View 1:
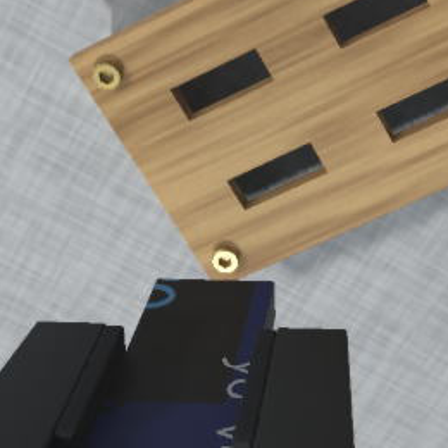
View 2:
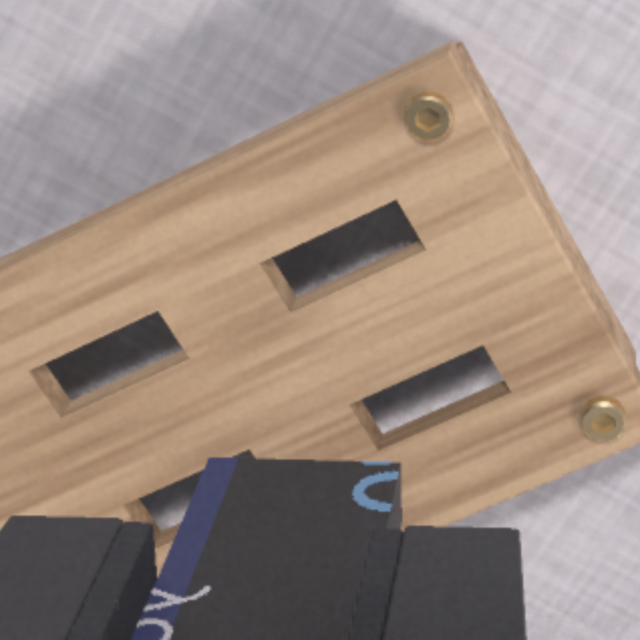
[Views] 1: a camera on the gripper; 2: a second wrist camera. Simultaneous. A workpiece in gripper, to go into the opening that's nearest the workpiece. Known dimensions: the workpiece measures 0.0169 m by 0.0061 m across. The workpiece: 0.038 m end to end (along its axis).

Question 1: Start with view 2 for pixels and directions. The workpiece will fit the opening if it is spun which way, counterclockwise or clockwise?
counterclockwise
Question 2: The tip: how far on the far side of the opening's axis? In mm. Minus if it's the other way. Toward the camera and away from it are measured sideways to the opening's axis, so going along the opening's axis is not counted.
0.7
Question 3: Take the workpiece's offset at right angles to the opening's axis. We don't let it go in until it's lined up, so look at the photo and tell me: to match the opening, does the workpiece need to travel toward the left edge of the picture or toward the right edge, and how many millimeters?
Toward the left edge, 3.9 mm
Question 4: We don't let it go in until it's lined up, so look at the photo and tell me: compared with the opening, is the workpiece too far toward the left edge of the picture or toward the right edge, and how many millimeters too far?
Toward the right edge, 3.9 mm
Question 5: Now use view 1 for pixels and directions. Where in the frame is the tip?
[217, 297]
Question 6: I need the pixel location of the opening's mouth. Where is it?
[277, 176]
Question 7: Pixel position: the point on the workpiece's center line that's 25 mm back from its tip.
[178, 417]
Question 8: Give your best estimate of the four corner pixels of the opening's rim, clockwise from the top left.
[226, 180], [310, 142], [328, 172], [244, 210]
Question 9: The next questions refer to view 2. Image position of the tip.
[306, 488]
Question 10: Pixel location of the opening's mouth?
[342, 256]
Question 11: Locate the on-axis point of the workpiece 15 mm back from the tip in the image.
[272, 598]
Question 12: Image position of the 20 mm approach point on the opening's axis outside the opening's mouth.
[310, 345]
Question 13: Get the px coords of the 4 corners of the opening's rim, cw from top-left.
[259, 263], [396, 199], [426, 249], [290, 312]
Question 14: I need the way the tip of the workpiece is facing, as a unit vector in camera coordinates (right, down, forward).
[0.02, -0.32, 0.95]
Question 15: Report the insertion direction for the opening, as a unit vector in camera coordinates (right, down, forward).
[0.02, -0.32, 0.95]
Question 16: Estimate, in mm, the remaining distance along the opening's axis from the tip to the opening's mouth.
41.7 mm
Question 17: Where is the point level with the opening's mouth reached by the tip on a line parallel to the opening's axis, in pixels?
[373, 272]
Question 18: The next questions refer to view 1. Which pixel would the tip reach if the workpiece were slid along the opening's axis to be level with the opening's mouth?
[258, 167]
